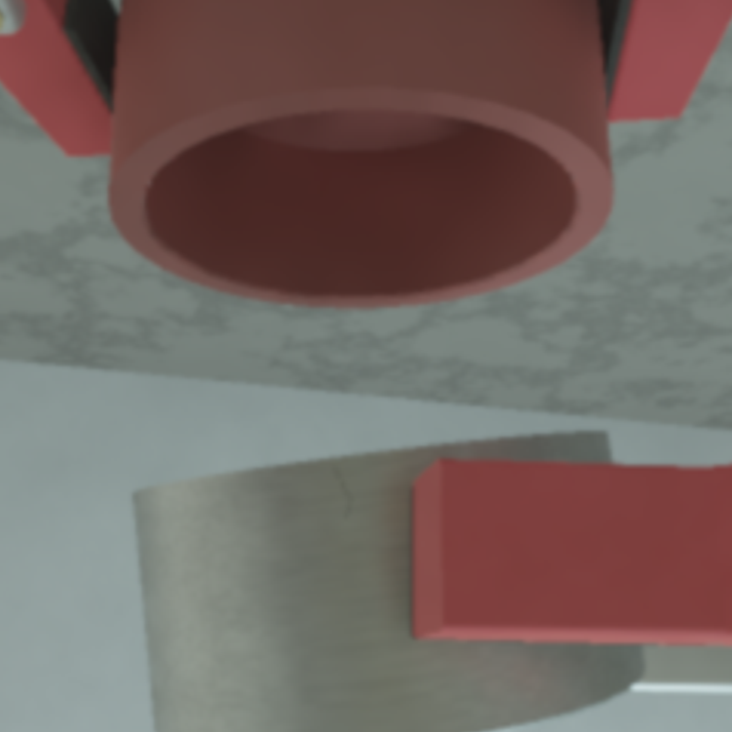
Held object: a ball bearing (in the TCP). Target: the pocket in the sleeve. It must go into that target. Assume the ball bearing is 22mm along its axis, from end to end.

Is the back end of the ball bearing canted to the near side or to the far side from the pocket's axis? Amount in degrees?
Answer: Far side, 8°

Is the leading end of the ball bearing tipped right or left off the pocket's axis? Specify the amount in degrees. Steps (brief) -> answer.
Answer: Leading end at x=370, y=465
20 mm back along its center line: x=396, y=671
If it were straight, that would be at x=373, y=675
The difference has a component of 23.5 px right
At about 10.53 px/mm, that's 23.5 / 10.53 = 2.2 mm
Its back end leans asin(2.2 / 20) = 6° that way, so its leading end points left
Final answer: Left, 6°

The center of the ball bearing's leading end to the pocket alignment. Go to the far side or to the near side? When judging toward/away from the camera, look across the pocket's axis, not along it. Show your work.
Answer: Leading end at x=370, y=465, pocket at x=361, y=224
Gap along the axis ≈ 27.2 mm
Pushed straight in, it lands at x=366, y=213
Its miss has a component of 10.8 px to the near side
Scale that way ≈ 3.95 px/mm
Offset = 10.8 / 3.95 = 2.7 mm
Final answer: Far side
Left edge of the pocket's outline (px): x=149, y=228
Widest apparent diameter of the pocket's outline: 432 px
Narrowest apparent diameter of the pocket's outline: 187 px
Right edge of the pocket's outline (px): x=573, y=221
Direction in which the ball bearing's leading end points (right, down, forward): [-0.13, -0.98, 0.14]
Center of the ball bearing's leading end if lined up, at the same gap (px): x=364, y=470
